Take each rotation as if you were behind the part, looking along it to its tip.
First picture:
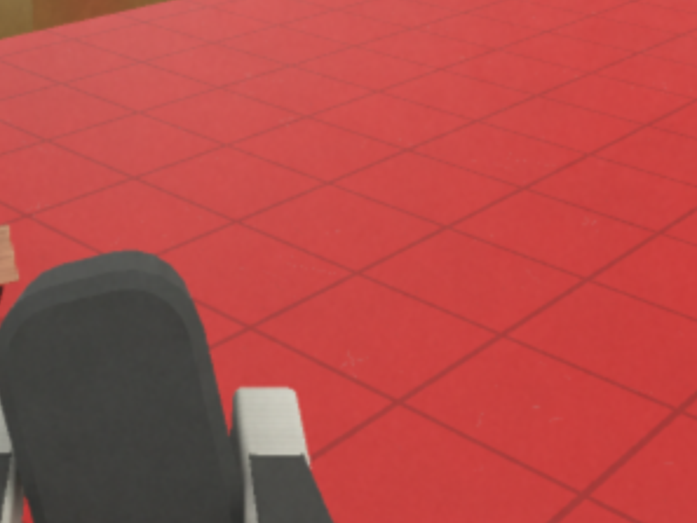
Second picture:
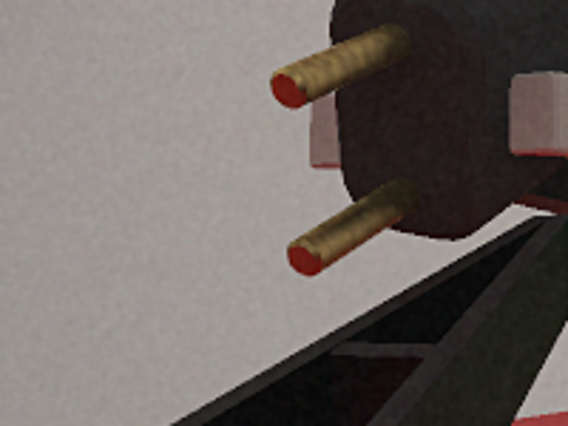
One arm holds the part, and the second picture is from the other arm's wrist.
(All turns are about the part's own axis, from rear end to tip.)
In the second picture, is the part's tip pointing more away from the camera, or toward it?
Toward
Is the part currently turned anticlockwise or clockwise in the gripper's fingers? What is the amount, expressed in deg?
14° anticlockwise
